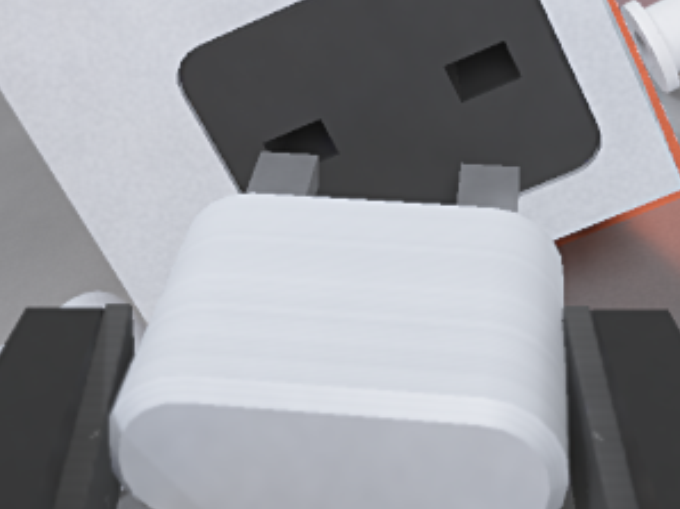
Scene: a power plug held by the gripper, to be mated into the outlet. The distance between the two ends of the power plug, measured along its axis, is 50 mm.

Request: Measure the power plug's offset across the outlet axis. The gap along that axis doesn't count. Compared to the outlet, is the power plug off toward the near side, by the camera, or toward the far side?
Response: Toward the far side, 6.4 mm.
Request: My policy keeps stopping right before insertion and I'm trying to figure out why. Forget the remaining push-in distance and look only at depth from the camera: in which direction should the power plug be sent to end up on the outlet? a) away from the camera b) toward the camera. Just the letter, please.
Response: b
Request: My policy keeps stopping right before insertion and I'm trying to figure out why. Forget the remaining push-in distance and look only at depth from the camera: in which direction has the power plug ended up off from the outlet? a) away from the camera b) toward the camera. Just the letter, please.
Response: a
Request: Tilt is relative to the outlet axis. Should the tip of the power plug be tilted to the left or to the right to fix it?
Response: The tip should be tilted to the left.
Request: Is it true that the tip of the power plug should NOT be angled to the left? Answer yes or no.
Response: no
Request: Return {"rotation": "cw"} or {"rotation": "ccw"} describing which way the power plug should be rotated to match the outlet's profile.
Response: {"rotation": "ccw"}
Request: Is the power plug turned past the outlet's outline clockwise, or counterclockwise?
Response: clockwise
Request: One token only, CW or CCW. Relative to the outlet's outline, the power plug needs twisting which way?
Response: CCW
